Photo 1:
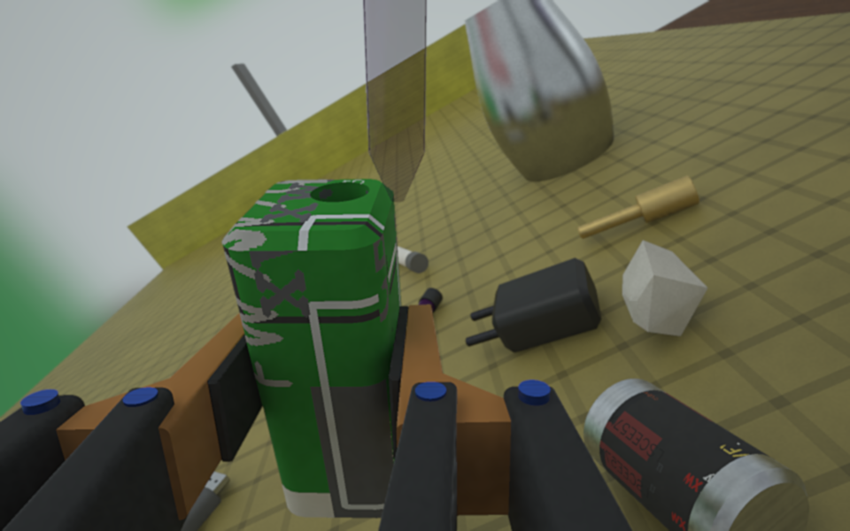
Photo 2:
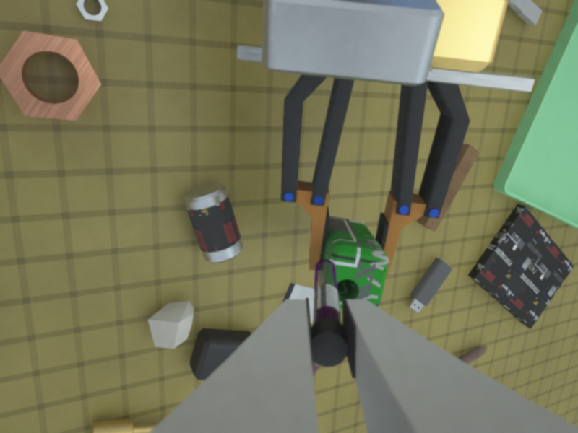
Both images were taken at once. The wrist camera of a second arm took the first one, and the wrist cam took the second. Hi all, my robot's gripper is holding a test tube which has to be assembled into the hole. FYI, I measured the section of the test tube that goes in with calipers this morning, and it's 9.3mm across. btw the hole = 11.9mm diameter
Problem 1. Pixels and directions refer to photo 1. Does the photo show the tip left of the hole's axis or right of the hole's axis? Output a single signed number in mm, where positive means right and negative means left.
+10.4
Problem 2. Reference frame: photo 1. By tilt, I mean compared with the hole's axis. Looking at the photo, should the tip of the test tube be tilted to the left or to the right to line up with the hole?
To the right.
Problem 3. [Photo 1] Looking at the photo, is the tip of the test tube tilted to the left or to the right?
To the left.
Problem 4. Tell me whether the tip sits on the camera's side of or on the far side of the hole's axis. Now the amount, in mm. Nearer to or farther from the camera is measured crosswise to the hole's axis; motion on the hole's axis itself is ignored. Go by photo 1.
15.1 mm to the camera's side
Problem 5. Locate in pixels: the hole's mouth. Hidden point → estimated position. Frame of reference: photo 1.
(340, 191)
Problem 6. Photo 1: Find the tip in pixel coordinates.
(397, 199)
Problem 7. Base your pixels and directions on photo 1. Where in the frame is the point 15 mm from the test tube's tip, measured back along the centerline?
(396, 110)
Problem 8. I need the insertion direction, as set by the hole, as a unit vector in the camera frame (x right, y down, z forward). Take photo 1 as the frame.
[0.04, 0.88, 0.47]
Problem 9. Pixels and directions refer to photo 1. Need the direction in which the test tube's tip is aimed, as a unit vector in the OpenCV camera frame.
[-0.01, 0.90, 0.44]
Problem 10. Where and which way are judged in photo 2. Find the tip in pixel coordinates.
(324, 263)
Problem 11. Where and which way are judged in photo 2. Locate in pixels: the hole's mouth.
(346, 291)
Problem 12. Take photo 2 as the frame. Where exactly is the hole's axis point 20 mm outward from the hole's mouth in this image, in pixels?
(351, 308)
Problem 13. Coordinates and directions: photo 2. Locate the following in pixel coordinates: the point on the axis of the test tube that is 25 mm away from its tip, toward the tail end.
(325, 282)
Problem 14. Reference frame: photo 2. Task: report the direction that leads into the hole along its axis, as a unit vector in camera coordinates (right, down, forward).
[0.02, -0.20, 0.98]
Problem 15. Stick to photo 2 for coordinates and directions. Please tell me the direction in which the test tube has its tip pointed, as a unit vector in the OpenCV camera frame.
[0.07, -0.22, 0.97]
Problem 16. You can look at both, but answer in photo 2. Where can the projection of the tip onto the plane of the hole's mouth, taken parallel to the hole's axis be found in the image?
(324, 261)
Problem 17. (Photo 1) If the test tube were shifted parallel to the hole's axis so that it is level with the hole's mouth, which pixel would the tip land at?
(398, 215)
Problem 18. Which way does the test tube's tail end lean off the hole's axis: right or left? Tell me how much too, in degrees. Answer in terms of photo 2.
3° left
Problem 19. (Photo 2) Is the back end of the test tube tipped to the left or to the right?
left
